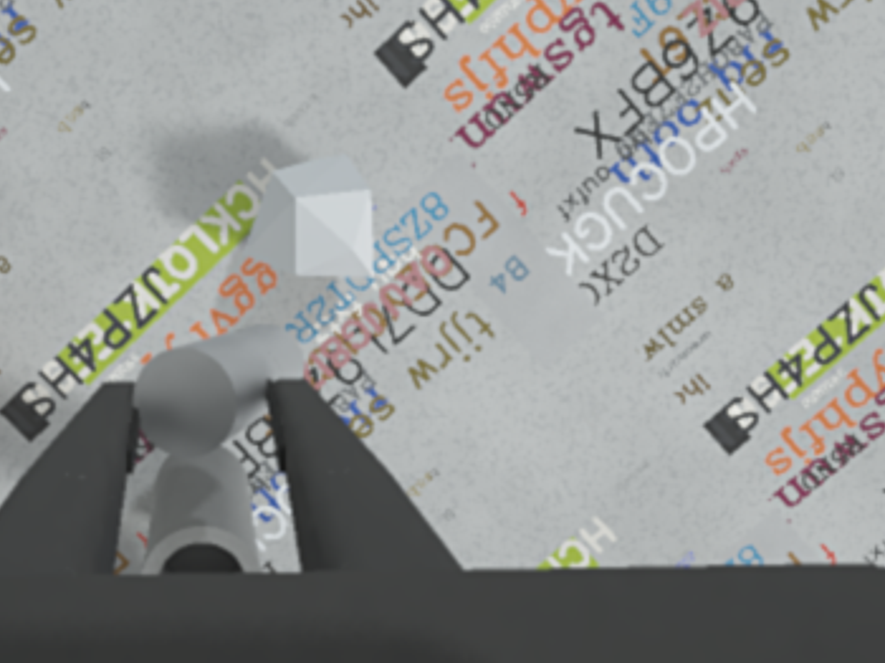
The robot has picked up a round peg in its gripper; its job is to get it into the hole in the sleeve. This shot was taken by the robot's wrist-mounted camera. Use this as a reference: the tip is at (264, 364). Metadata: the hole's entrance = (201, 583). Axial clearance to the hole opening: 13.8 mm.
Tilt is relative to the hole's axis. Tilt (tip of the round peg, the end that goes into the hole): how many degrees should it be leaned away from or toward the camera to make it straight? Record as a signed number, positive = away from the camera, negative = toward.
-8°
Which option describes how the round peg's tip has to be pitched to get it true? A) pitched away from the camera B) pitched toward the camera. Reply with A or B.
B
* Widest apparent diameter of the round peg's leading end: 82 px
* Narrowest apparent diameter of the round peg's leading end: 77 px
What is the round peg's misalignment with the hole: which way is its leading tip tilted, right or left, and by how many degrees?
Right, 19 degrees
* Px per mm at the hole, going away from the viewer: 4.0
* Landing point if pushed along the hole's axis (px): (259, 349)
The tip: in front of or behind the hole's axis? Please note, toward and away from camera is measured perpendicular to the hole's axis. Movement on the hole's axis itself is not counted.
In front
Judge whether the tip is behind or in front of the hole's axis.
In front
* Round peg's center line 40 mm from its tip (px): (198, 395)
